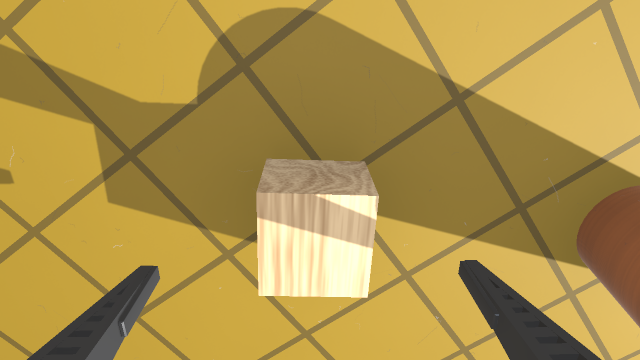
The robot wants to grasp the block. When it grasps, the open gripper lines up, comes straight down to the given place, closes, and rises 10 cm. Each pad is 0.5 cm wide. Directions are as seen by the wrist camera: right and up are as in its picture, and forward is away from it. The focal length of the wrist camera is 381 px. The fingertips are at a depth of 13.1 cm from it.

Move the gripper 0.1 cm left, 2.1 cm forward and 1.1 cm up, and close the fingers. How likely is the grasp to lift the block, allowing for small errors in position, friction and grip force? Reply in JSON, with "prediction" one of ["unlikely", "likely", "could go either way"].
{"prediction": "likely"}
